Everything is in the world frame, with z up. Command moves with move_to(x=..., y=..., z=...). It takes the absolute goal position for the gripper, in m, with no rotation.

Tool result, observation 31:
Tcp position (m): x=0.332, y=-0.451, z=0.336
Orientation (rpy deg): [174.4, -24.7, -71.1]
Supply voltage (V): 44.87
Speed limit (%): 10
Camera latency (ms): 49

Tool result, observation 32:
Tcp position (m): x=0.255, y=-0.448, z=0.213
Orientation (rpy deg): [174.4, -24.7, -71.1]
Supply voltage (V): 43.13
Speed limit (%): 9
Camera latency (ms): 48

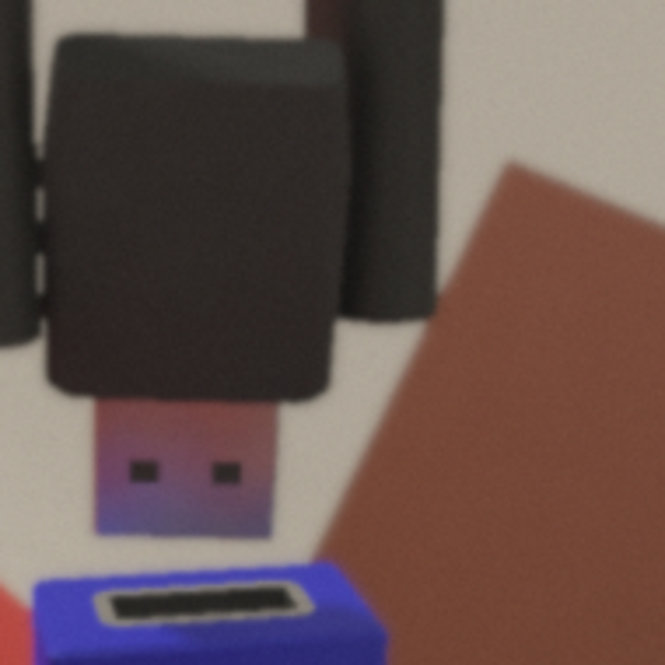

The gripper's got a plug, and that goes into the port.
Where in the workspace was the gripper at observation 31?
x=0.332, y=-0.451, z=0.336

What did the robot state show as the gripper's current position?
x=0.255, y=-0.448, z=0.213

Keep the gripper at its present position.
move_to(x=0.255, y=-0.448, z=0.213)
